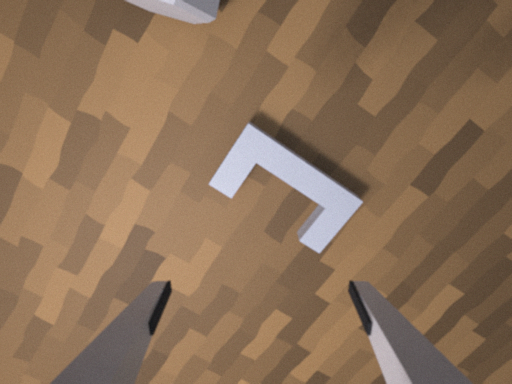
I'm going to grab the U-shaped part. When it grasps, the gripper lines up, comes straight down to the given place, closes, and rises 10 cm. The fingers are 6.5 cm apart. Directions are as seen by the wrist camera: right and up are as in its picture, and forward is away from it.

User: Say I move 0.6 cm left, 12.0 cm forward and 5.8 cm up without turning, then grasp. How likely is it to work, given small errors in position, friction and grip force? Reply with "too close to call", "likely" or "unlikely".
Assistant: unlikely

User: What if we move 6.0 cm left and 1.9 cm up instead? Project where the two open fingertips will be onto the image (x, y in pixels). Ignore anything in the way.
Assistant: (8, 234) and (184, 233)

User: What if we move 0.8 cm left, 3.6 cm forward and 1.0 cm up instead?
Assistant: (175, 242) and (309, 242)
